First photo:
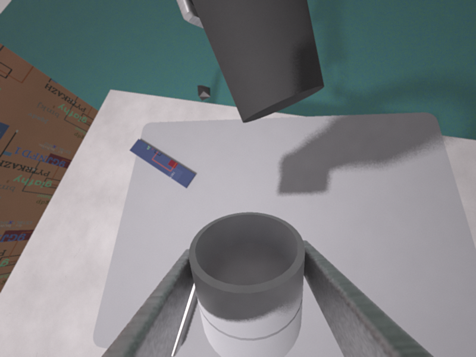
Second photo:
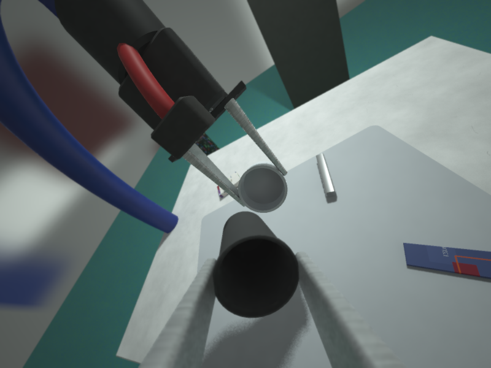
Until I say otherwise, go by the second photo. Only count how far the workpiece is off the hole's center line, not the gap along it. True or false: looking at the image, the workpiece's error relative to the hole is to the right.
False

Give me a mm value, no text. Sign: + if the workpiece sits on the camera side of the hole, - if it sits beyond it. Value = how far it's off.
-19

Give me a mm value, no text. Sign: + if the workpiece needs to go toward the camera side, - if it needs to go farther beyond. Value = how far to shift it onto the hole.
19

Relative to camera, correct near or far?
Near

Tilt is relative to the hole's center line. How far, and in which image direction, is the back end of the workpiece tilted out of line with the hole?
13° to the right

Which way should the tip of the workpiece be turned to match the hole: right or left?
Right

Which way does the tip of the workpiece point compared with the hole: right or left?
Left

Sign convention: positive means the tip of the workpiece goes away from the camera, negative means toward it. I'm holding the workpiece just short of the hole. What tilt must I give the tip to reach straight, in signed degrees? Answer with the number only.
-11

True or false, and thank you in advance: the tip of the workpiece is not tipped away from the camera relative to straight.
False
